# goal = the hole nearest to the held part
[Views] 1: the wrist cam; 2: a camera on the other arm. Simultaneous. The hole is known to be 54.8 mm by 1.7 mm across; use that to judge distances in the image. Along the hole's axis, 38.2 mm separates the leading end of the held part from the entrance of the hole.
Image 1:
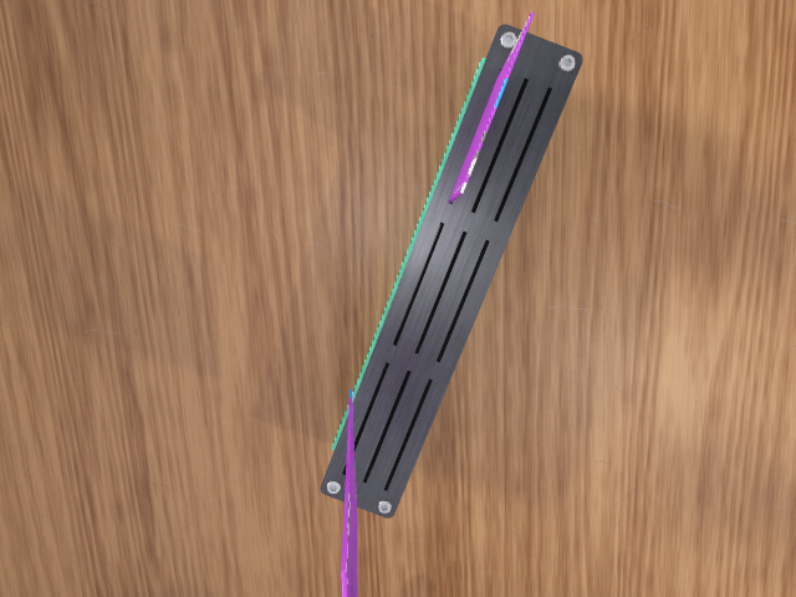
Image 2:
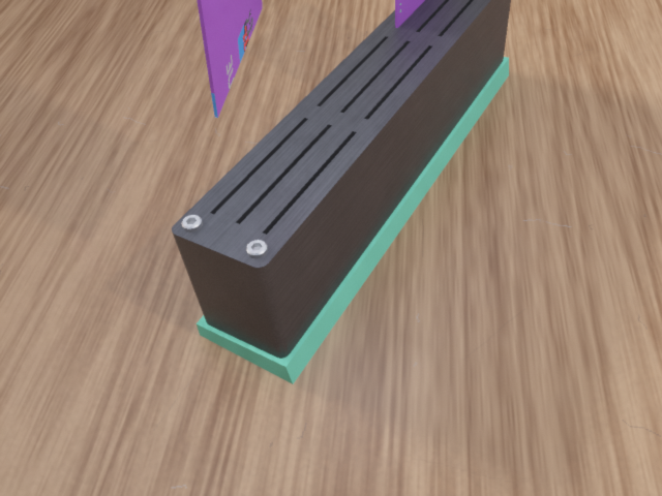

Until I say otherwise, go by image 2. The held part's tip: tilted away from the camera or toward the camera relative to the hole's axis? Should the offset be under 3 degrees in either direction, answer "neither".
away
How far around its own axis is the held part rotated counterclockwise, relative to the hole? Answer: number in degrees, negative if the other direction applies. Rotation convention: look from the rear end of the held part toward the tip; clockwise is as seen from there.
+22
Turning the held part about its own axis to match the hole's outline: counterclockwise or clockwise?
clockwise
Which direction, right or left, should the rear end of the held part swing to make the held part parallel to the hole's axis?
left
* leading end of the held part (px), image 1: (353, 460)
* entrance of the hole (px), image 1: (365, 419)
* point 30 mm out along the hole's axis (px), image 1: (356, 449)
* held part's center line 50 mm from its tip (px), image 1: (352, 559)
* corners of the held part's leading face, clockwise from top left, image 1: (349, 393), (352, 392), (357, 523), (355, 523)
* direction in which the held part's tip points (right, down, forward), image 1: [-0.07, -0.20, 0.98]
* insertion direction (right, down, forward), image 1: [0.04, -0.14, 0.99]
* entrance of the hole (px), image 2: (262, 162)
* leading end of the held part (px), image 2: (240, 58)
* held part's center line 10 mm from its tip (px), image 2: (237, 26)
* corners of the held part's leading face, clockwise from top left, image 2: (258, 10), (261, 11), (219, 114), (216, 114)
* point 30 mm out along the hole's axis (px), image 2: (246, 83)
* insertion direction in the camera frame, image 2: [0.08, 0.69, 0.72]
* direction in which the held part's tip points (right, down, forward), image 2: [-0.02, 0.63, 0.78]
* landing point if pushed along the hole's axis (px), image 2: (262, 162)
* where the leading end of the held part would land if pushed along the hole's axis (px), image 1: (365, 420)
